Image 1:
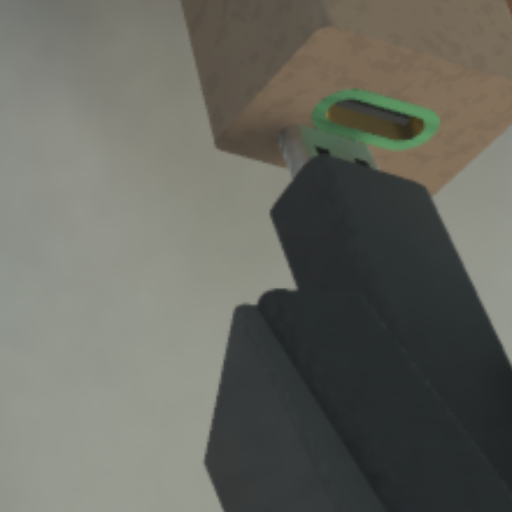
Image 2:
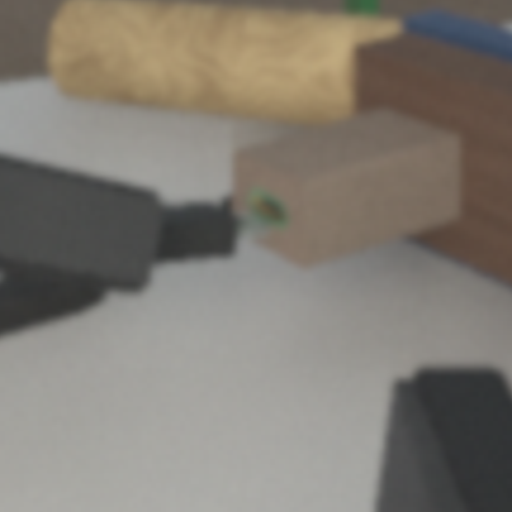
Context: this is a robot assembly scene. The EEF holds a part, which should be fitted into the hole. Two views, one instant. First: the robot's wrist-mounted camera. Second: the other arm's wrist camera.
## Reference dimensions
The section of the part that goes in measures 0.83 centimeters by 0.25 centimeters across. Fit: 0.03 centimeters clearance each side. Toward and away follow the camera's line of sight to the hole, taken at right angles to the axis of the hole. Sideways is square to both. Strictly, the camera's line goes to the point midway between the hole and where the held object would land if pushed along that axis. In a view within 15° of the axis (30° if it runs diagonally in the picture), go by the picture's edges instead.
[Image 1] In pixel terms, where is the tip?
(323, 143)
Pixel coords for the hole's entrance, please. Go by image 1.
(375, 119)
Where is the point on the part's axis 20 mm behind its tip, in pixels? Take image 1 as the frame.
(395, 313)
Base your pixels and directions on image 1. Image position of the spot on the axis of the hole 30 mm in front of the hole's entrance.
(475, 434)
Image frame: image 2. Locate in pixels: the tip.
(257, 224)
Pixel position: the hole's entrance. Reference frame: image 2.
(268, 208)
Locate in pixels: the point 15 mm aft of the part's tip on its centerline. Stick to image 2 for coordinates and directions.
(181, 232)
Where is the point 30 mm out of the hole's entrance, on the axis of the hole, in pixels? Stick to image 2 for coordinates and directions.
(114, 255)
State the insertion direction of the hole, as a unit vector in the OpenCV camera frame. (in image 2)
[0.87, -0.27, 0.40]
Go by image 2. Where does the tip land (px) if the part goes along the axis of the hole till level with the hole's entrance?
(260, 223)
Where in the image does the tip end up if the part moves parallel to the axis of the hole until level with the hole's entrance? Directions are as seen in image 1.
(321, 139)
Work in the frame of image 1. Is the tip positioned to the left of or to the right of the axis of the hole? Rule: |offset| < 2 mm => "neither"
left
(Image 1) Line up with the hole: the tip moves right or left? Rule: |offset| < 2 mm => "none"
right
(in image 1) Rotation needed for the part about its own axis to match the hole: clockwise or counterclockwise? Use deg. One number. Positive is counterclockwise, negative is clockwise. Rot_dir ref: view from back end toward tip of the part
-1
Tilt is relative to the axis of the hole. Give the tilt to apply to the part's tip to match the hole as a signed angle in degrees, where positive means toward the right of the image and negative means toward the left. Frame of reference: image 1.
+5°
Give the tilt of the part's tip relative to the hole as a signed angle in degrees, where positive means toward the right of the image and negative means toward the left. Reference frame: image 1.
-5°
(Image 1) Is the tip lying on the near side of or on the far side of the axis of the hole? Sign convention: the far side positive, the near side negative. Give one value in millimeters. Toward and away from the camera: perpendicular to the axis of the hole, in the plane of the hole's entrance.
0.5
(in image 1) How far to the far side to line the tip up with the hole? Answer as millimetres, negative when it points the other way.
-0.5
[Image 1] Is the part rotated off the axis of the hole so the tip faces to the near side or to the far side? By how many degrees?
far side, 9°
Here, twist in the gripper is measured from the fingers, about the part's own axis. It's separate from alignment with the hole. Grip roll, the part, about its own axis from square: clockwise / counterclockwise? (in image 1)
clockwise
